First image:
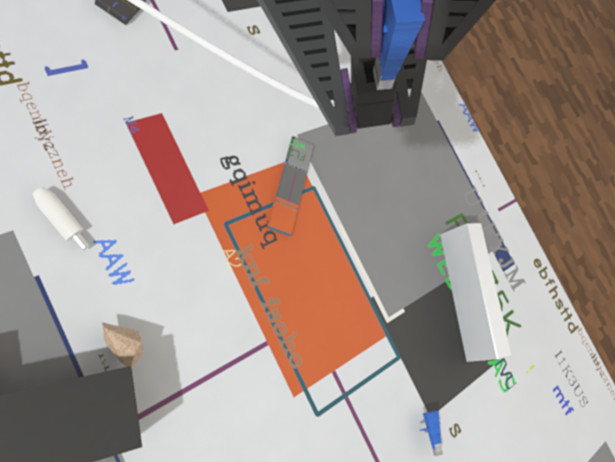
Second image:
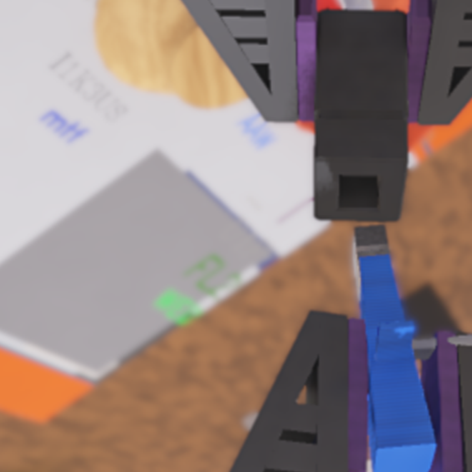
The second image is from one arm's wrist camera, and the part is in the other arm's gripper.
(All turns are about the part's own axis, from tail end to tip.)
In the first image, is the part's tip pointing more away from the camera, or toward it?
away
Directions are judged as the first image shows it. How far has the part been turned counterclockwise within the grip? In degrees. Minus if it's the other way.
+13
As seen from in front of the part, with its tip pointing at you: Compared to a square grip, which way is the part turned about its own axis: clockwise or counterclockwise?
clockwise
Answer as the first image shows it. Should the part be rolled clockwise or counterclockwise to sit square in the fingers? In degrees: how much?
clockwise, 13°
